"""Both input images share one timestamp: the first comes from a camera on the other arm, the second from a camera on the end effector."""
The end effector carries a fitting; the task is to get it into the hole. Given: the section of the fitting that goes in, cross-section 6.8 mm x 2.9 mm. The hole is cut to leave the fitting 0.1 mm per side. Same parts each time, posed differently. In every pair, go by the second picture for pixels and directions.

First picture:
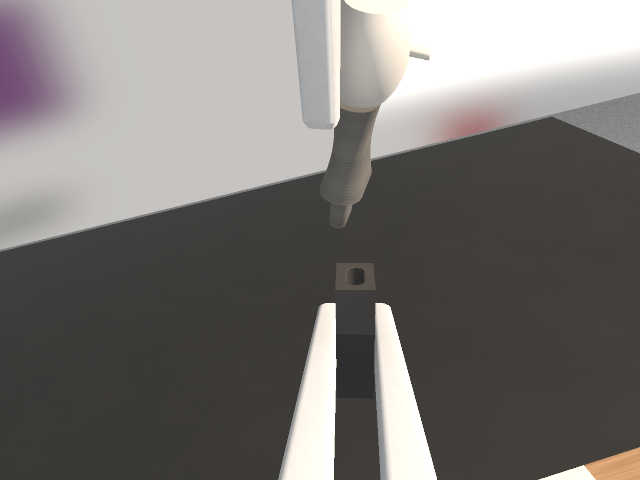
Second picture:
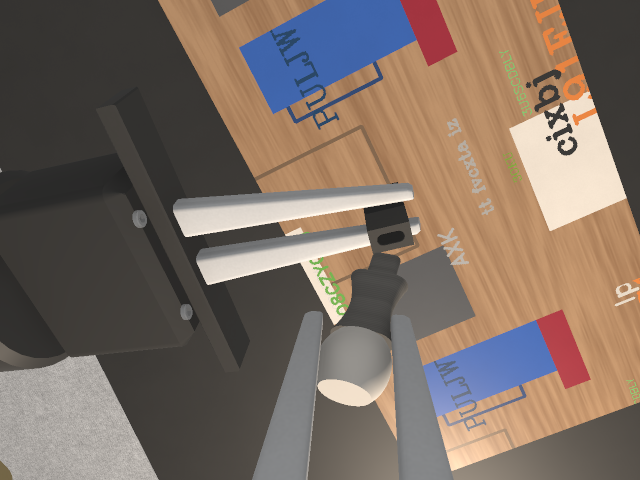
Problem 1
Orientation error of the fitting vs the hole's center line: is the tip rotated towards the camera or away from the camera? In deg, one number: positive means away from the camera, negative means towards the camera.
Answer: -9

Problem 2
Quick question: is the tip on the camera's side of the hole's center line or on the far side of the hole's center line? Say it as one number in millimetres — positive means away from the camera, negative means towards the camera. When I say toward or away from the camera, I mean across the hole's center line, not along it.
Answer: -2.6

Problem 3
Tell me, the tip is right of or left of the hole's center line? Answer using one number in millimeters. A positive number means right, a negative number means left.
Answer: -2.0
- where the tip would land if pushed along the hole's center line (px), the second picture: (381,231)
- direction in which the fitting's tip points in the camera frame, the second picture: [0.30, -0.66, 0.69]
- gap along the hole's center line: 12.6 mm

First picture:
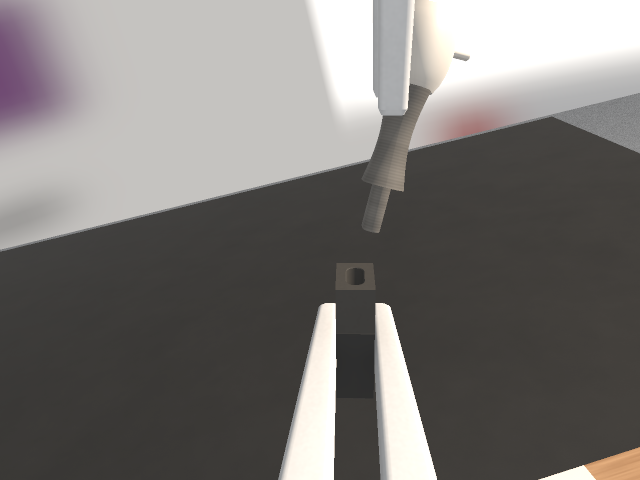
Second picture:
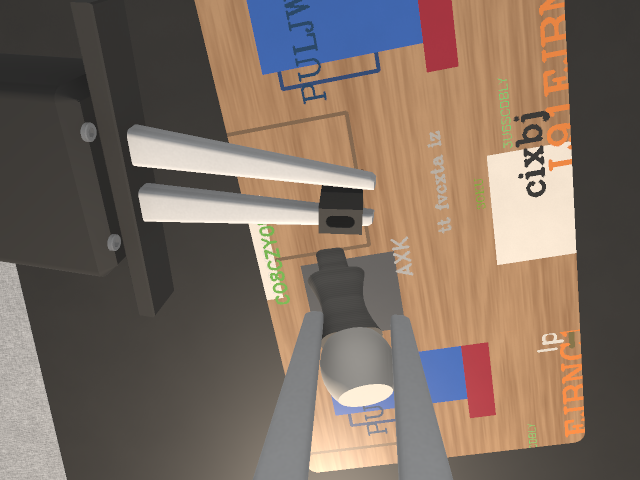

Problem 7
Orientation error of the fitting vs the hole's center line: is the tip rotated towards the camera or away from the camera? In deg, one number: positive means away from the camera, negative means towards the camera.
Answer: -14

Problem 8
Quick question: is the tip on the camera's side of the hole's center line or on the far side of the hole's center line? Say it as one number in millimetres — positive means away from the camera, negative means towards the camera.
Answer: 2.7

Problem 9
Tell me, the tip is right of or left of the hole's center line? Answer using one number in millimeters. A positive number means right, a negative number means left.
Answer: -1.9
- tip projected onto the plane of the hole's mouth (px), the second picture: (331,230)
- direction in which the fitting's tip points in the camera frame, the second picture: [-0.17, -0.72, 0.68]
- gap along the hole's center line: 10.2 mm

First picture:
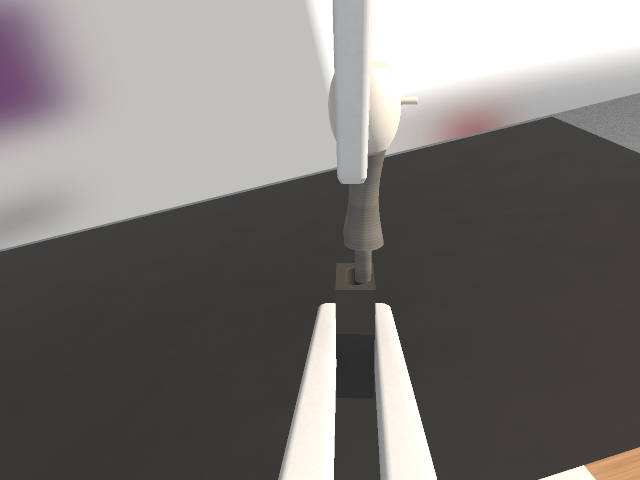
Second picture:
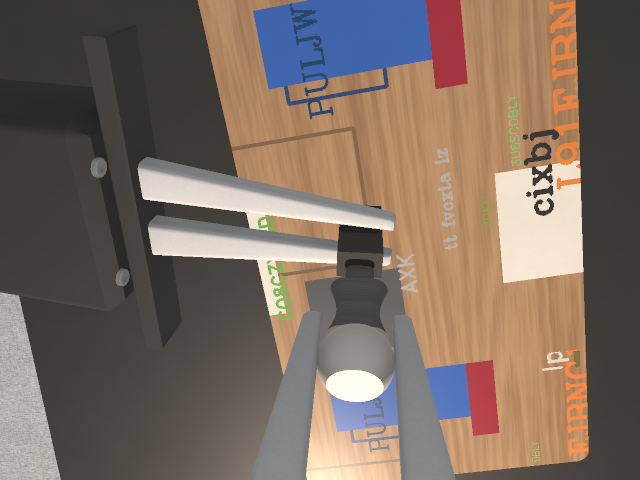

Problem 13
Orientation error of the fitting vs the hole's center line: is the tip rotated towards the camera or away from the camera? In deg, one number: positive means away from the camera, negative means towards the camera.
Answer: 0

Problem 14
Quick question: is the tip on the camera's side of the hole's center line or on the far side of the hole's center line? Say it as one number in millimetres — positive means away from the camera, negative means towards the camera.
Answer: 1.4

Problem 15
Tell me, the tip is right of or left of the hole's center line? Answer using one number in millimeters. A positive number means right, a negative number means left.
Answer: 0.1
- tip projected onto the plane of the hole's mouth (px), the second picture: (359,269)
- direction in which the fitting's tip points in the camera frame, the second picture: [0.09, -0.53, 0.85]
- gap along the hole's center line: 0.2 mm
